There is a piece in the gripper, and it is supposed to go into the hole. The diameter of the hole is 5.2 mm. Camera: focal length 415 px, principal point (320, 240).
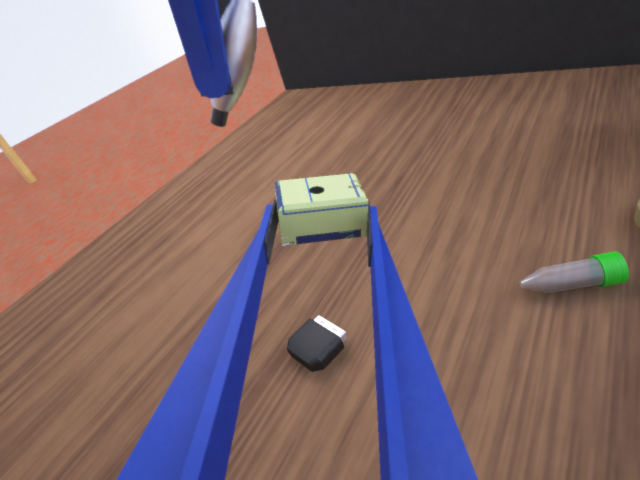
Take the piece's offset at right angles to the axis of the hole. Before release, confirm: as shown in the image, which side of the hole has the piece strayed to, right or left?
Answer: Left
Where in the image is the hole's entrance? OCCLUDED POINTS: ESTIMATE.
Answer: (316, 190)
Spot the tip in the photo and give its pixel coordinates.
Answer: (218, 123)
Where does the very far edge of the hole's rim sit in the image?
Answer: (315, 186)
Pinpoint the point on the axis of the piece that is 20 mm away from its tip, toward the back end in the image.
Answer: (232, 58)
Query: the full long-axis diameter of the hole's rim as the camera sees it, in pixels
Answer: 15
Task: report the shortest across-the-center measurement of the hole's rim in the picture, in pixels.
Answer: 7
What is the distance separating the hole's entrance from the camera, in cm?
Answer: 14.8 cm
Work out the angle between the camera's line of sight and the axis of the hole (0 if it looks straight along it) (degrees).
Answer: 61
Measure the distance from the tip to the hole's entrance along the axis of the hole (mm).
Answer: 26
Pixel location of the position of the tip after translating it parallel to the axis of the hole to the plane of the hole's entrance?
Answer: (231, 195)
